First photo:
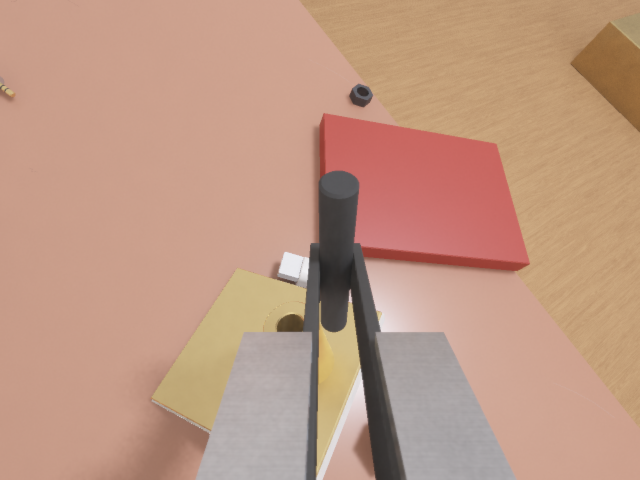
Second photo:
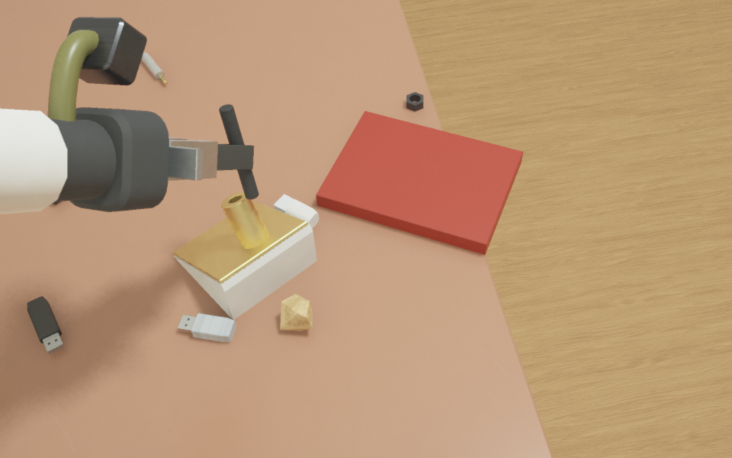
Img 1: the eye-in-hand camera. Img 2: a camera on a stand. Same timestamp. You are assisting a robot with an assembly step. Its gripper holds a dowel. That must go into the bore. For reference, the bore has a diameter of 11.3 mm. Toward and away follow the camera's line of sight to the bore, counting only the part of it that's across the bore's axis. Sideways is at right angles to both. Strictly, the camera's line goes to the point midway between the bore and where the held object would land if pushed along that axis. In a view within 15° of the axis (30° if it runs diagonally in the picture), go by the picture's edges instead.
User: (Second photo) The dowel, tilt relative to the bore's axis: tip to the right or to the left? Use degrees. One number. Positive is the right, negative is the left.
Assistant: -7.9
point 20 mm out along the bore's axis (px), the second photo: (223, 176)
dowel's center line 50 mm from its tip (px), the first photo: (336, 240)
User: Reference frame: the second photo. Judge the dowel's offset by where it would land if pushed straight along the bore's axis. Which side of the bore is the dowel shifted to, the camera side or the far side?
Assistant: The camera side, 13 mm.
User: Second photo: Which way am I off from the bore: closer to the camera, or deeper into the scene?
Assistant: Closer to the camera.
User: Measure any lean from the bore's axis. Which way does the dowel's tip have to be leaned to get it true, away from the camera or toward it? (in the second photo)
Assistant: Toward
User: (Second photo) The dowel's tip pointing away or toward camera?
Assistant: away
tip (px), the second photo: (252, 196)
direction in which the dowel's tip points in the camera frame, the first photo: [0.01, 0.63, 0.77]
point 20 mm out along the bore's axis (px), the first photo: (275, 301)
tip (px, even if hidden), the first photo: (333, 321)
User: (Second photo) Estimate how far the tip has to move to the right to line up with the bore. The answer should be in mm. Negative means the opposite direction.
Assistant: -12
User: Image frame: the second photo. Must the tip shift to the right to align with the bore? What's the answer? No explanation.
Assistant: no
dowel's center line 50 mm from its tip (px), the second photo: (234, 136)
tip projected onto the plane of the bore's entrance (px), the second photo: (253, 197)
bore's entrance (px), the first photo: (289, 325)
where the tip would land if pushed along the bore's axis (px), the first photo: (334, 322)
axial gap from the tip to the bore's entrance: 1 mm
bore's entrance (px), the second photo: (234, 199)
